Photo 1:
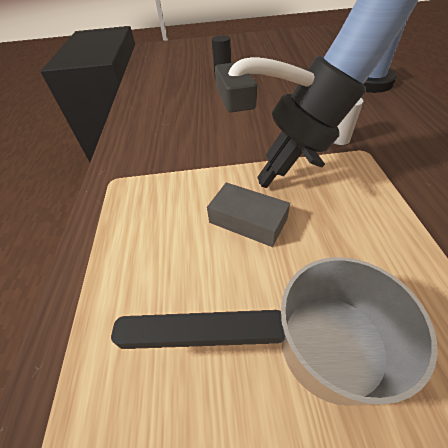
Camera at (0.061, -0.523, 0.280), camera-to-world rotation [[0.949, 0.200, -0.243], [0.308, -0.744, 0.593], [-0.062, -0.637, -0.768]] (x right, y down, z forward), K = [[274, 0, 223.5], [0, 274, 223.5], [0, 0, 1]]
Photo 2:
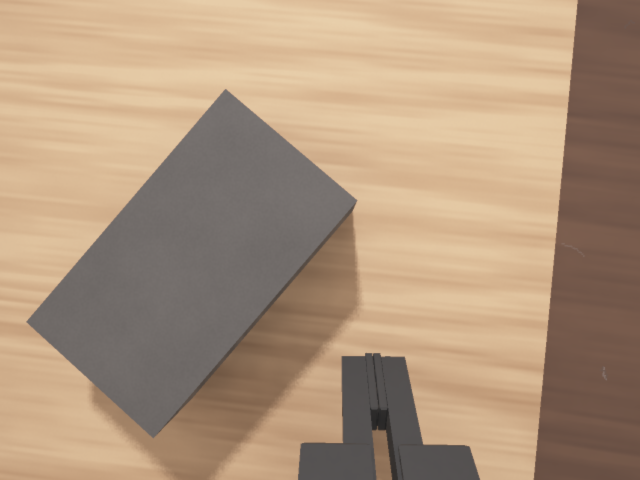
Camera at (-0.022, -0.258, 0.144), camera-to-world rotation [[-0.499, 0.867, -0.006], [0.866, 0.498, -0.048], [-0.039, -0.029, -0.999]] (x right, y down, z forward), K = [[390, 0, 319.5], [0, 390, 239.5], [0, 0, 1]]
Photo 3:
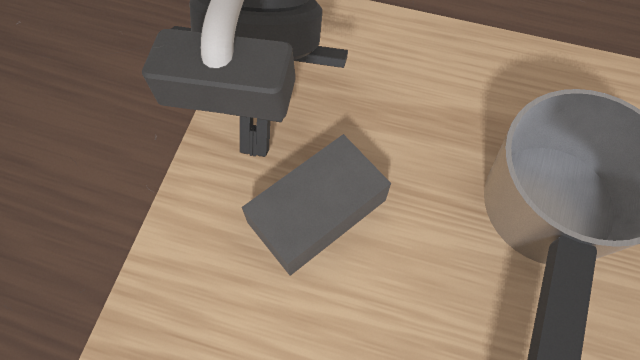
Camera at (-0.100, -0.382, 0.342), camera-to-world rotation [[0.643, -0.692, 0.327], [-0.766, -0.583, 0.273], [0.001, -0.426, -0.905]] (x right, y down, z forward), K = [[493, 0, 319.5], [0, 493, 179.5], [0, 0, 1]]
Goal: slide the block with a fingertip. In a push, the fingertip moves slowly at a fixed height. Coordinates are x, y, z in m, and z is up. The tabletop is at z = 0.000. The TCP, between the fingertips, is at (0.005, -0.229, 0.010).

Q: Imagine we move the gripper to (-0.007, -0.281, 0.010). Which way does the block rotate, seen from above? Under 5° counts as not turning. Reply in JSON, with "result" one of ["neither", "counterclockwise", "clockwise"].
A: {"result": "counterclockwise"}

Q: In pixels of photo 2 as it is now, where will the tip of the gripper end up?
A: (258, 255)
